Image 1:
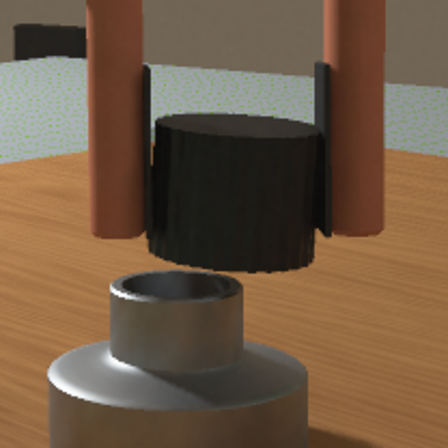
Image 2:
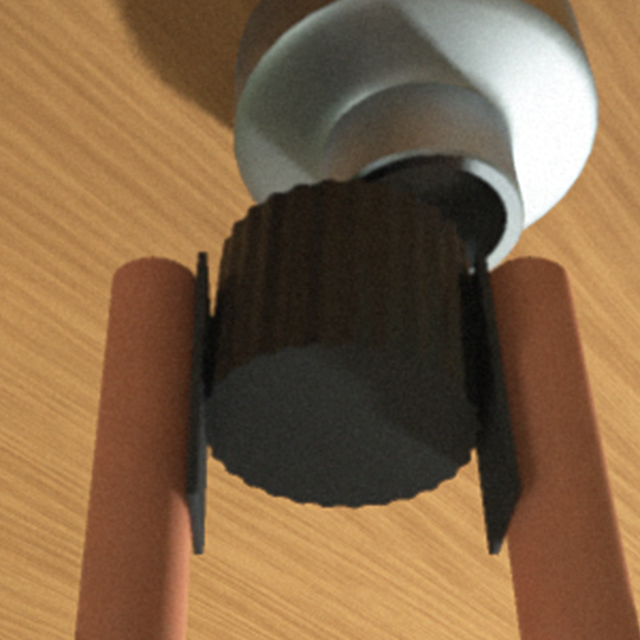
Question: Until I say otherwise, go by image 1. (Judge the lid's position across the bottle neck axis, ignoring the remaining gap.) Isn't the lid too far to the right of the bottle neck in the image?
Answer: Yes
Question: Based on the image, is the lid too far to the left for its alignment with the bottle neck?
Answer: No
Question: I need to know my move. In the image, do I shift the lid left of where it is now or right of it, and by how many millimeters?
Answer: Left of it, 11 mm
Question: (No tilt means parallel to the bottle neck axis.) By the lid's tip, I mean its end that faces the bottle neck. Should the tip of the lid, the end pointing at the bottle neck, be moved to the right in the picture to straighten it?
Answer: Yes
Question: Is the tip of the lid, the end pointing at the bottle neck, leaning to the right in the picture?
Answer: No
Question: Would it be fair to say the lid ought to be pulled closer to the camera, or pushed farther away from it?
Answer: pulled
